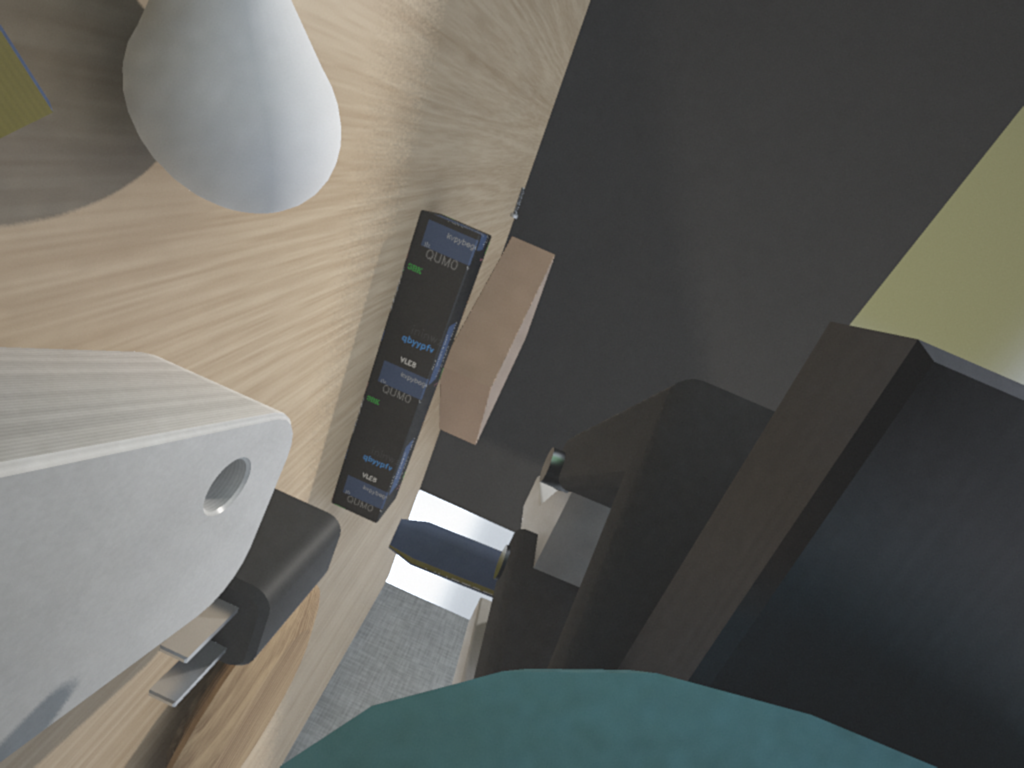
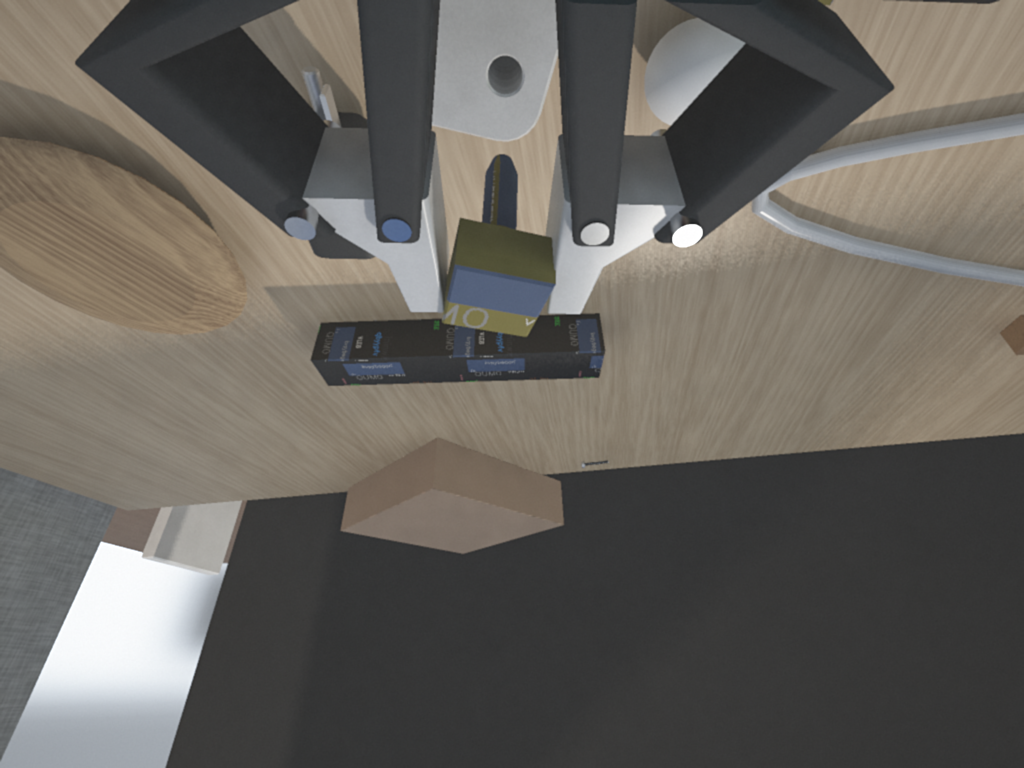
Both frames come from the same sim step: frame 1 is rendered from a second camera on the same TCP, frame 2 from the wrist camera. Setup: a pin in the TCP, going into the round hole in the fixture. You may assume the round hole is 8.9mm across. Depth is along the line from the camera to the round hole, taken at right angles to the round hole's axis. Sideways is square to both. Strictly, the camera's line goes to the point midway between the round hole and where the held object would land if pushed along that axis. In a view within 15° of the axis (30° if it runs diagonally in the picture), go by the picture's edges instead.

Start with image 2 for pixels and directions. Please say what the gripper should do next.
Tilt the pin's back end 2° right and 7° towards the camera, pivoting on its leading end. Move the pin 0.8 mm right and 7.2 mm towards the camera. Then slide it straight in.
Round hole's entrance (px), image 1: (228,486)
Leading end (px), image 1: (394,532)
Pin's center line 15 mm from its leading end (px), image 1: (474,565)
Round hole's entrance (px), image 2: (505,76)
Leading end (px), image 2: (502,163)
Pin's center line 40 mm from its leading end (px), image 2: (495,302)
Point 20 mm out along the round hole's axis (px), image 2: (505,118)
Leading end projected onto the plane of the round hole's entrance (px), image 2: (502,106)
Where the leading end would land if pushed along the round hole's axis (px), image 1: (258,470)
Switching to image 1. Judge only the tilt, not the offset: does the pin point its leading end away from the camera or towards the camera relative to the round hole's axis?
Towards
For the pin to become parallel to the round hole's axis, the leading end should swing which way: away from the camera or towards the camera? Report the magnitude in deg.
Away, 6°
